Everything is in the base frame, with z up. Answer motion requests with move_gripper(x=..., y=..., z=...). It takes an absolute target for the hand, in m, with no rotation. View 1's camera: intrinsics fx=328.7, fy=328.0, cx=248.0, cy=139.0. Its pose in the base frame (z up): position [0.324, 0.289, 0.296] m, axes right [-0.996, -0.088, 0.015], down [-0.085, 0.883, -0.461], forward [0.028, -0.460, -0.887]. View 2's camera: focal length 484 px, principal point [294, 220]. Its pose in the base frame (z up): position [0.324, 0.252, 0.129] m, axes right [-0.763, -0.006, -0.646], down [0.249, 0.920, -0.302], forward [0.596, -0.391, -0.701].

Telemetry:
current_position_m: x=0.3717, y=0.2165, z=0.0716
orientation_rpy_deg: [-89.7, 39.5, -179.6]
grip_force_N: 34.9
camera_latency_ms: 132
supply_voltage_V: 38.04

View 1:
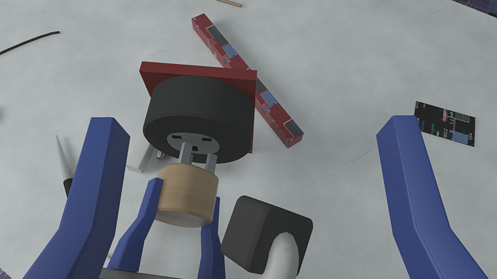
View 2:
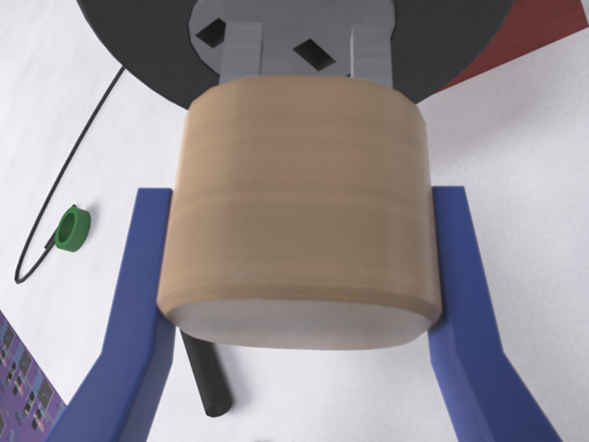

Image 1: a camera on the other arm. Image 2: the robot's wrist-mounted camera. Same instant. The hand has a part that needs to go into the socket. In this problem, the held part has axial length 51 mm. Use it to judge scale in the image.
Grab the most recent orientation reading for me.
[-89.7, 39.5, -179.6]
